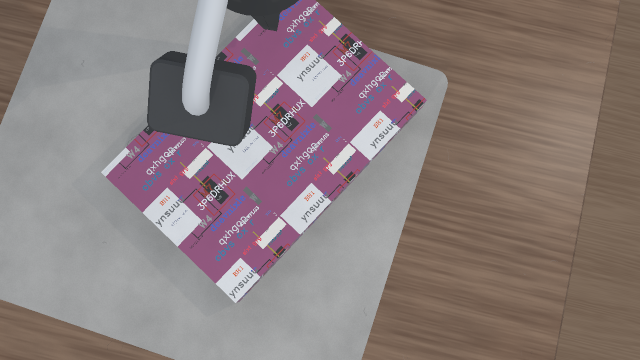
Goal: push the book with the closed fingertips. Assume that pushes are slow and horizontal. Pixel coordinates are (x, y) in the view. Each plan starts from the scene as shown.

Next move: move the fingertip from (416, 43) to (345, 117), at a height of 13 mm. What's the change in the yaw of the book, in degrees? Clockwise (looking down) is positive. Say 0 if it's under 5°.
8

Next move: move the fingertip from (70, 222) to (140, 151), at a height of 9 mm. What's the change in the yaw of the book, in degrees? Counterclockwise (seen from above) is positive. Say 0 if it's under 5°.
-9

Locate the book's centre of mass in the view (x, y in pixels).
(266, 138)
